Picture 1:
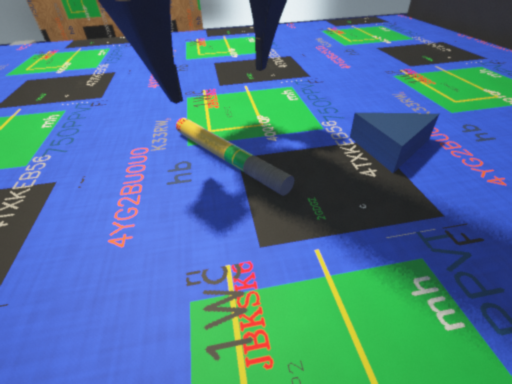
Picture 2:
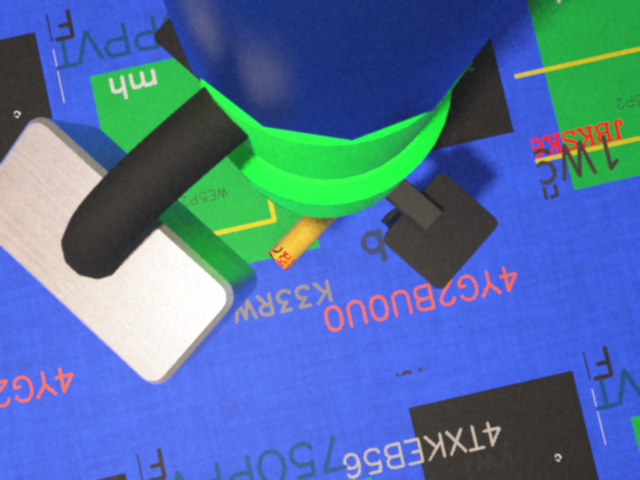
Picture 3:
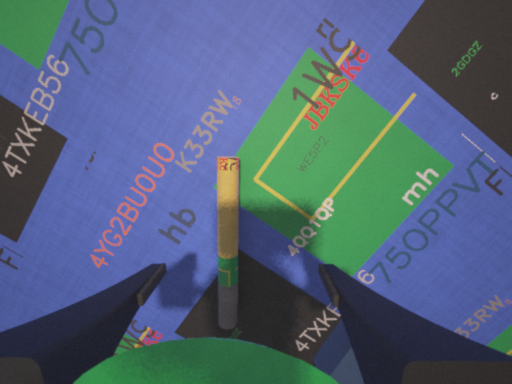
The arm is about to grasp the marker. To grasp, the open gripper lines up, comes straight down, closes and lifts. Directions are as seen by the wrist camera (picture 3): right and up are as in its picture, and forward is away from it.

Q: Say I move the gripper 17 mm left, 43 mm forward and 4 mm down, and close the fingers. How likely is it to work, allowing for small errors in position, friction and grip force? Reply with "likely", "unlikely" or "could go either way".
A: unlikely
